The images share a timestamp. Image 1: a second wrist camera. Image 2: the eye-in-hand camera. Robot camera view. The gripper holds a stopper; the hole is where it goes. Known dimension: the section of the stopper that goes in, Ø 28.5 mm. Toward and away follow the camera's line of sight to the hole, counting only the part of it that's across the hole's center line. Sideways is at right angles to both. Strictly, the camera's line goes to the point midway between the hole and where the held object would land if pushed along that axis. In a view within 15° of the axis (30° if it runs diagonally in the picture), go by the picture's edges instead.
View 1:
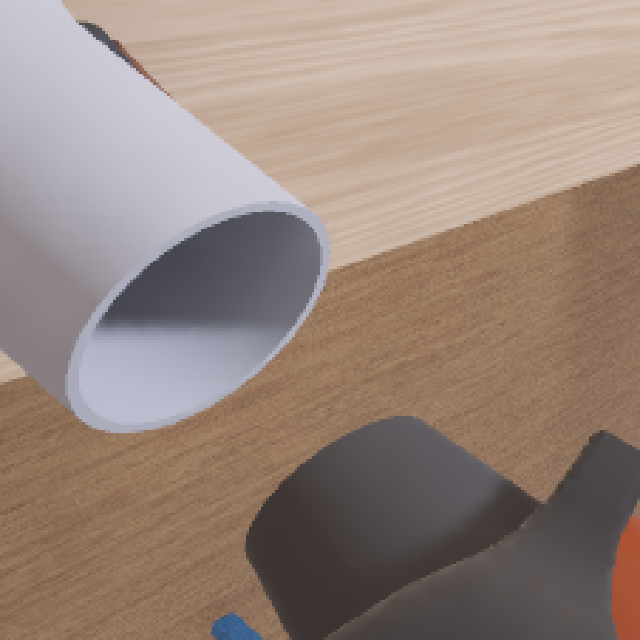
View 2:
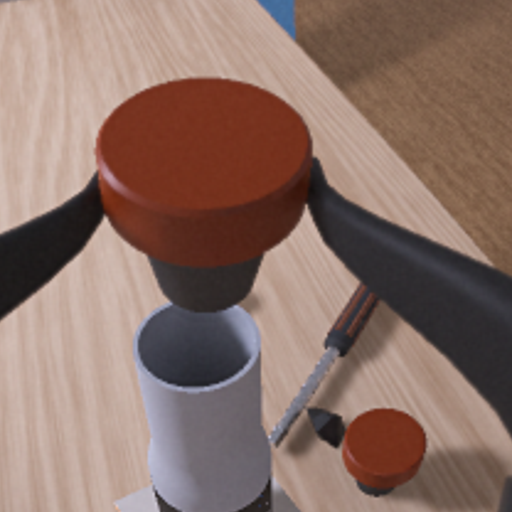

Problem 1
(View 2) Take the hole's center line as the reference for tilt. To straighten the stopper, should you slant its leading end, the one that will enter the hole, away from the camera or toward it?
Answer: toward
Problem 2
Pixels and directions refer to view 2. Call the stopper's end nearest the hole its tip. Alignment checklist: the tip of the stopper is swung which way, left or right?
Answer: left
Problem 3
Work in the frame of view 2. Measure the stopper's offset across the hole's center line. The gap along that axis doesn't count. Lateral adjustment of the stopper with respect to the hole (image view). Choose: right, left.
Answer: Left
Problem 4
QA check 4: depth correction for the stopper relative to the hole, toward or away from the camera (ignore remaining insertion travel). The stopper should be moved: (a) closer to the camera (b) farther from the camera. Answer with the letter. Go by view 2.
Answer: b
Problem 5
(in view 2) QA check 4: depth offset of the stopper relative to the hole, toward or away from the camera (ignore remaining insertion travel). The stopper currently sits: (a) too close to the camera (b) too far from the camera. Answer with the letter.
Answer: a
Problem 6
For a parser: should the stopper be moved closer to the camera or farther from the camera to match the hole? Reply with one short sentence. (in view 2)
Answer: It should be moved farther from the camera.
